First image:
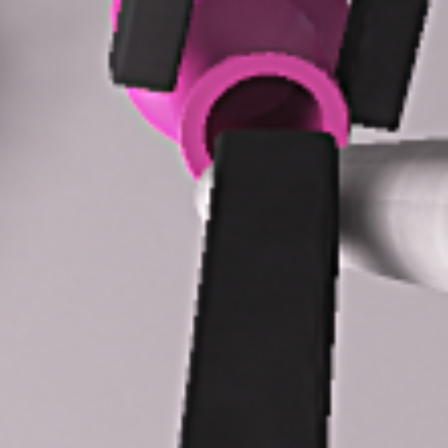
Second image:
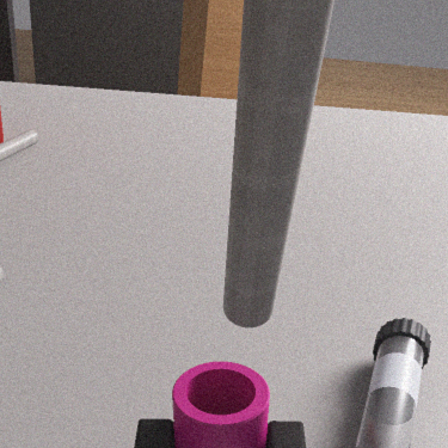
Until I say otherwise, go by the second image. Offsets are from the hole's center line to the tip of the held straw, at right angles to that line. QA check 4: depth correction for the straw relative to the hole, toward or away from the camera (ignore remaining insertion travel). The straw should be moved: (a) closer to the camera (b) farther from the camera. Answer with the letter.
a
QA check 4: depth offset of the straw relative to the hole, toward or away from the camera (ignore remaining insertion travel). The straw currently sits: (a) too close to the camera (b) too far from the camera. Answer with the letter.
b
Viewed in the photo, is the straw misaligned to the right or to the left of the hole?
Right
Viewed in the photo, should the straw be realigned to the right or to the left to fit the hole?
Left
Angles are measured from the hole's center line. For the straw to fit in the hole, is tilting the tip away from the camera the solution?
No
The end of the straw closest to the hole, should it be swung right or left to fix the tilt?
It should be swung right.
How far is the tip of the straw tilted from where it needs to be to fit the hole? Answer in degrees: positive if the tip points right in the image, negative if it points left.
-2°
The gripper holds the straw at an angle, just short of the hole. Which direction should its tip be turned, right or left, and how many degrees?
Right, 2 degrees
